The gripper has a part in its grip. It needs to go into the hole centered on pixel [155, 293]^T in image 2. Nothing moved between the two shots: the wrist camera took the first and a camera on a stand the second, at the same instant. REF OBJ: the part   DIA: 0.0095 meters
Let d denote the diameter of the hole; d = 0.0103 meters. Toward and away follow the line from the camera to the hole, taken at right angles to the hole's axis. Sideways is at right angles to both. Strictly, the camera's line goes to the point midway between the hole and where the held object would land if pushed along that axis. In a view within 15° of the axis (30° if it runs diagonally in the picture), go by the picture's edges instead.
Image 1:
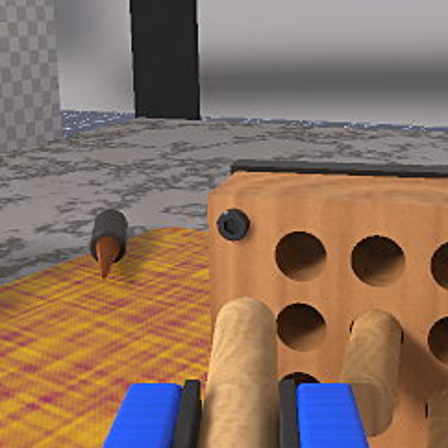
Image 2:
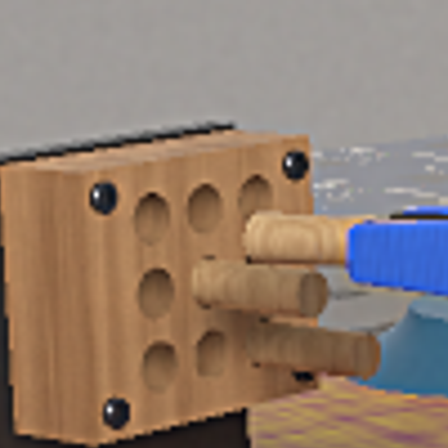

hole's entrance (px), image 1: (300, 327)
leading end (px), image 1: (246, 325)
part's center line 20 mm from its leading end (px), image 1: (242, 391)
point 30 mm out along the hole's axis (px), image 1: (268, 404)
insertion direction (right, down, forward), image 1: [0.25, -0.20, 0.95]
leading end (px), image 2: (257, 237)
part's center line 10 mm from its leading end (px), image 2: (303, 240)
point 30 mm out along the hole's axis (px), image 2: (266, 306)
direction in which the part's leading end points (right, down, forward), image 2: [-0.90, -0.07, 0.43]
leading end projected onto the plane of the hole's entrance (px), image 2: (140, 226)
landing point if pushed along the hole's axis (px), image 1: (285, 260)
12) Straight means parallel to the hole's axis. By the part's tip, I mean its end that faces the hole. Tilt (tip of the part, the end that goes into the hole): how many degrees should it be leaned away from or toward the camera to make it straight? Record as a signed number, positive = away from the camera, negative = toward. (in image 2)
12°
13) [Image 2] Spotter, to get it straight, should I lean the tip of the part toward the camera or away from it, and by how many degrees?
Away from the camera, 12°
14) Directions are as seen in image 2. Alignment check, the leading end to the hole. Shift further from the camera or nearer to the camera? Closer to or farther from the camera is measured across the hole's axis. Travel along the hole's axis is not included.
further
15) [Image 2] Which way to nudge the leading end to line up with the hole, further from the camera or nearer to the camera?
further
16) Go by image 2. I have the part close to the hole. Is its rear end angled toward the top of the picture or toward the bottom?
Top
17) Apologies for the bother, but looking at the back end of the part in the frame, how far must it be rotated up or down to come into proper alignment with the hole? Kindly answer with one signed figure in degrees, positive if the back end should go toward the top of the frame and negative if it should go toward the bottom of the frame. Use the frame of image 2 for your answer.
-2°
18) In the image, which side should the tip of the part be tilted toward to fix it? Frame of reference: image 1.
Right
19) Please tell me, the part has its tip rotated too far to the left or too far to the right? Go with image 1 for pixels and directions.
Too far to the left.
